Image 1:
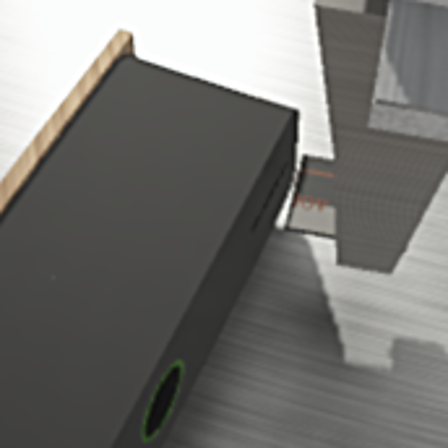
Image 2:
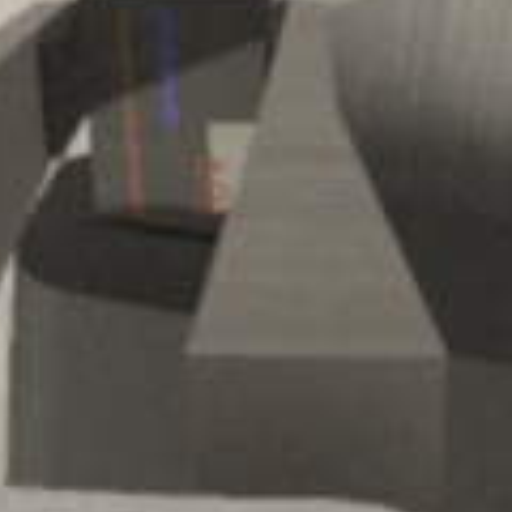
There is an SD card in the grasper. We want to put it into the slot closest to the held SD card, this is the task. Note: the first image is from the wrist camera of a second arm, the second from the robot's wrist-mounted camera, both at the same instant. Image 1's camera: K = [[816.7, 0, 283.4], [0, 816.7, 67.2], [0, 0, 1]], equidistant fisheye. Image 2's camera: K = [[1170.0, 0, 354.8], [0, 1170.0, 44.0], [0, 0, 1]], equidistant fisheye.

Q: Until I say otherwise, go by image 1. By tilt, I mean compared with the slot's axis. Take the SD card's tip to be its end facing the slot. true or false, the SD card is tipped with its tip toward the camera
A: true

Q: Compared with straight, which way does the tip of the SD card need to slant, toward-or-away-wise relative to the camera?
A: Away from the camera

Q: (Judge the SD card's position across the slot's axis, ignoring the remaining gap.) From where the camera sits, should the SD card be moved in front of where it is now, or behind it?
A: behind

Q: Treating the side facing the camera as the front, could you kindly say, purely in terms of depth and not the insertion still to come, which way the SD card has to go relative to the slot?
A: Toward the back

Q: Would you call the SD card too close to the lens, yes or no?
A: Yes

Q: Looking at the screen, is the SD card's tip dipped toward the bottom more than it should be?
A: Yes

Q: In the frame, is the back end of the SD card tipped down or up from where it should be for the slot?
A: up

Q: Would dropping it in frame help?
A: Yes

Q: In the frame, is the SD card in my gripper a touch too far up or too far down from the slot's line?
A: up

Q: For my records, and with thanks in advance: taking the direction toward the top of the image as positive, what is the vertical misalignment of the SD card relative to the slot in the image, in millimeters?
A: +3 mm
